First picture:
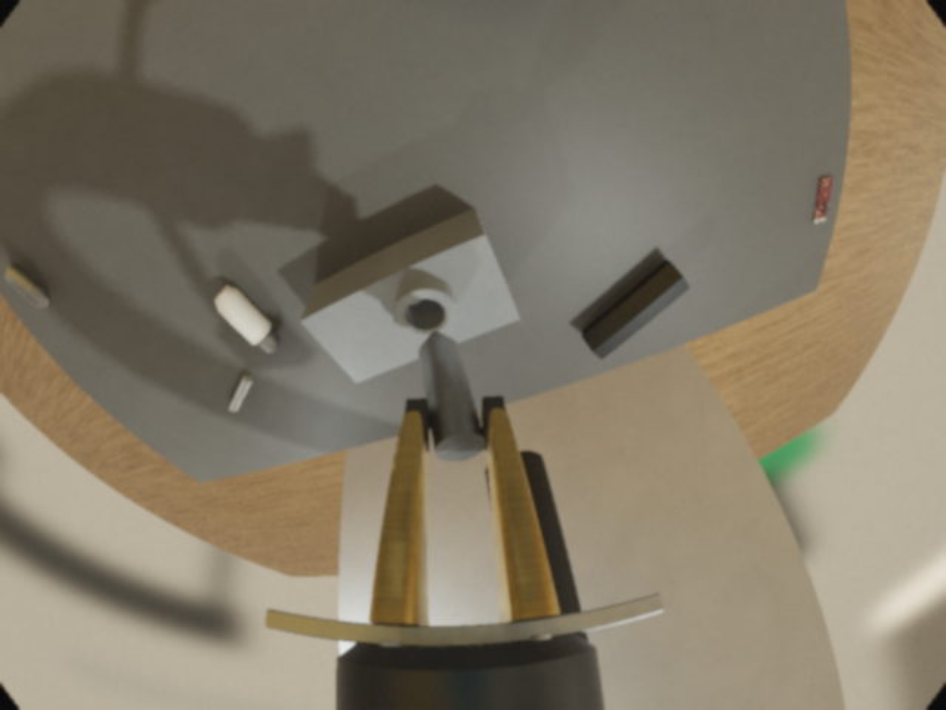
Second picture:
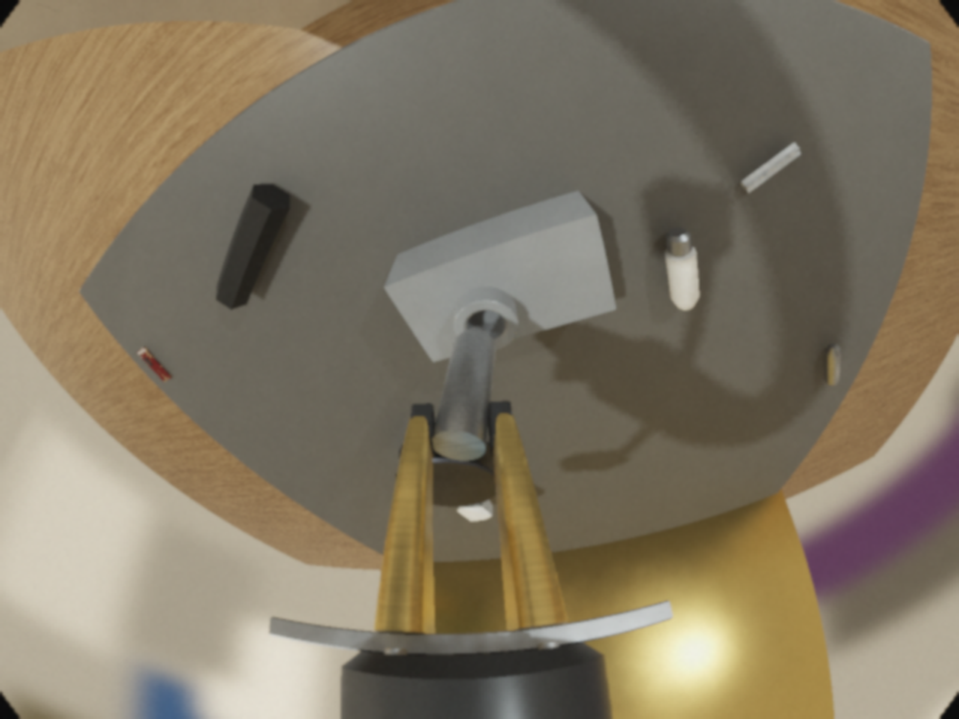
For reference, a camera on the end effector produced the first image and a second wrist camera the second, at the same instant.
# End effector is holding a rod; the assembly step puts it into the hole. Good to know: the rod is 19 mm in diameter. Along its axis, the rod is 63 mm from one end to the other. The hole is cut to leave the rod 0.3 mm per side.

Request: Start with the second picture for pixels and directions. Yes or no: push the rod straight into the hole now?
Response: No. Swing the rod's rear end 5° to the right, pivoting on its tip. Move the rod 4.1 mm to the right and 5.3 mm further from the camera. Then slide it straight in.
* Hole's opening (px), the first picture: [425, 316]
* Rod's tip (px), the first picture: [435, 336]
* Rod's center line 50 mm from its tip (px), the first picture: [453, 419]
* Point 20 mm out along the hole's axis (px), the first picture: [426, 343]
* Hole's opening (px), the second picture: [486, 327]
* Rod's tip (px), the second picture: [477, 330]
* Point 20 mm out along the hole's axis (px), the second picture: [486, 355]
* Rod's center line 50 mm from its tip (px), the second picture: [463, 416]
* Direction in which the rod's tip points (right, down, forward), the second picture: [0.10, -0.69, 0.72]
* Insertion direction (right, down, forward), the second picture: [0.01, -0.69, 0.72]
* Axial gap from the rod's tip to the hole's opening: 9.0 mm
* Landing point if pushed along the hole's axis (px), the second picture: [477, 319]
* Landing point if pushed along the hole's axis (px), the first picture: [434, 324]
